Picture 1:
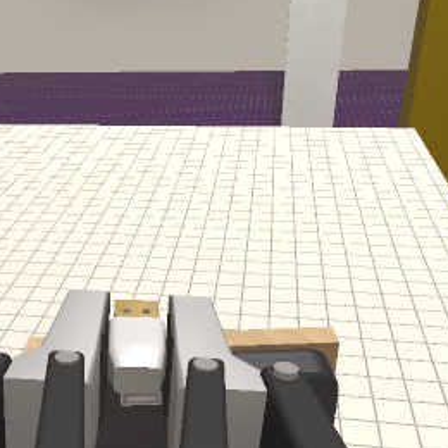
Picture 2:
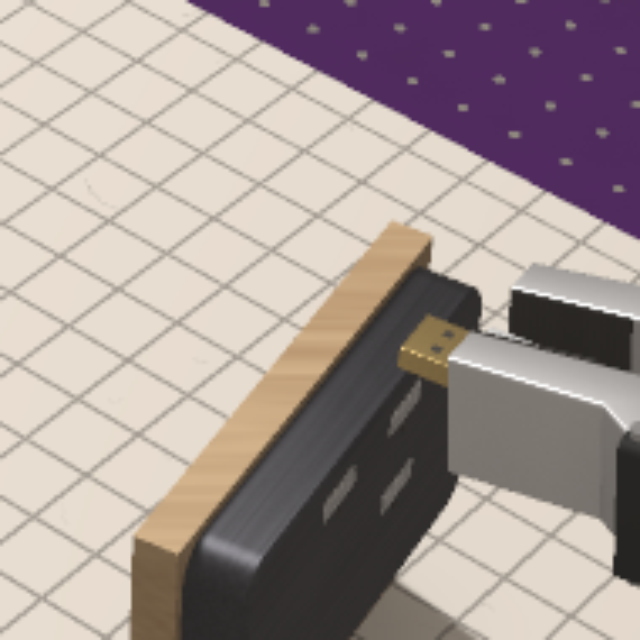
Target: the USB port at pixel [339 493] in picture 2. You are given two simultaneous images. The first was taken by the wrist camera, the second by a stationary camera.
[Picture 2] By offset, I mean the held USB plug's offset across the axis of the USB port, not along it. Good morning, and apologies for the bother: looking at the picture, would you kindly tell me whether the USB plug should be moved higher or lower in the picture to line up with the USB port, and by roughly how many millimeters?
Lower, by 30.9 mm
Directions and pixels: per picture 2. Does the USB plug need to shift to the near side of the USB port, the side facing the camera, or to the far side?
far
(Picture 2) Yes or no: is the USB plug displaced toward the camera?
Yes
